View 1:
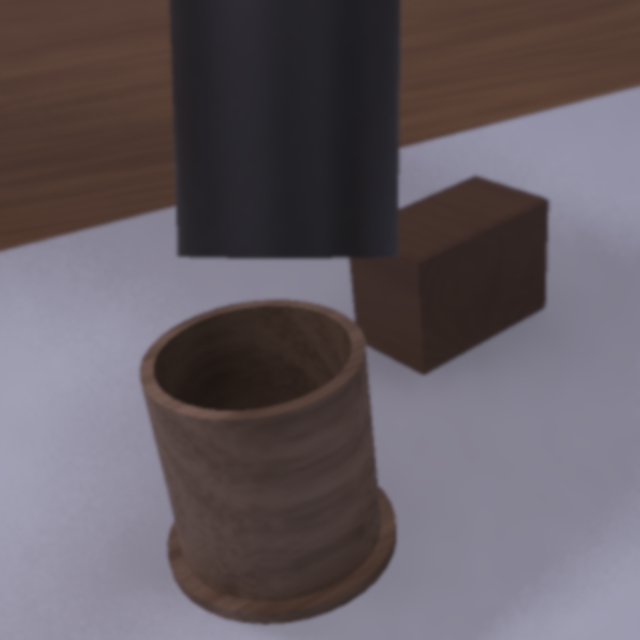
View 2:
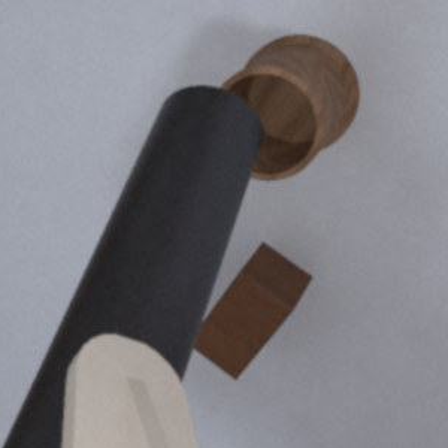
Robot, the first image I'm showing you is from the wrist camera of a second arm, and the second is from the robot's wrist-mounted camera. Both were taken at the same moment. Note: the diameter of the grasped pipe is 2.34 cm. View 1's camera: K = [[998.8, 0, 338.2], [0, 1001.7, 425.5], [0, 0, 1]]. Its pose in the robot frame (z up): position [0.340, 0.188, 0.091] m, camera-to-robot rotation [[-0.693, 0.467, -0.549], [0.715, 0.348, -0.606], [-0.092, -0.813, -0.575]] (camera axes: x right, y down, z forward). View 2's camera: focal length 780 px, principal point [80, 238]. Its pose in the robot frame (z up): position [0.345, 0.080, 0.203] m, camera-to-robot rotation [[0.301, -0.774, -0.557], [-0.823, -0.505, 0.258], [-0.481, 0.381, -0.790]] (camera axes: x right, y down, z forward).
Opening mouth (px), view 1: [252, 354]
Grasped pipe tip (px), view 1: [288, 255]
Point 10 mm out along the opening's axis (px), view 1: [240, 278]
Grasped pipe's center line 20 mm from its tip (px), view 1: [286, 58]
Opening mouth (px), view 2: [264, 125]
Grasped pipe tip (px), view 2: [209, 128]
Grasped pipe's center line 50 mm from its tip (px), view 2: [138, 307]
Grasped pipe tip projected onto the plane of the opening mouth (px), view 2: [232, 111]
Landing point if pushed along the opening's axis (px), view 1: [303, 373]
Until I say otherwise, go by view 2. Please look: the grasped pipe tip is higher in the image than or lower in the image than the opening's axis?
Higher
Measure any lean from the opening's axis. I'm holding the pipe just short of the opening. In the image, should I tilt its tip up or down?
Down
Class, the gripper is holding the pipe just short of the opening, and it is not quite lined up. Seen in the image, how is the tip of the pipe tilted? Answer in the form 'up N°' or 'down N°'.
up 24°
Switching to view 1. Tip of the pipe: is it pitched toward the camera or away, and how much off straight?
Toward, 24°
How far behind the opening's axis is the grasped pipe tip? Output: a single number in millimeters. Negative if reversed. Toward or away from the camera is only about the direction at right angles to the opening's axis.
-6.0
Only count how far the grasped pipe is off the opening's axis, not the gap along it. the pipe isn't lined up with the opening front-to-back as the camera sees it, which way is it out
forward, toward the camera
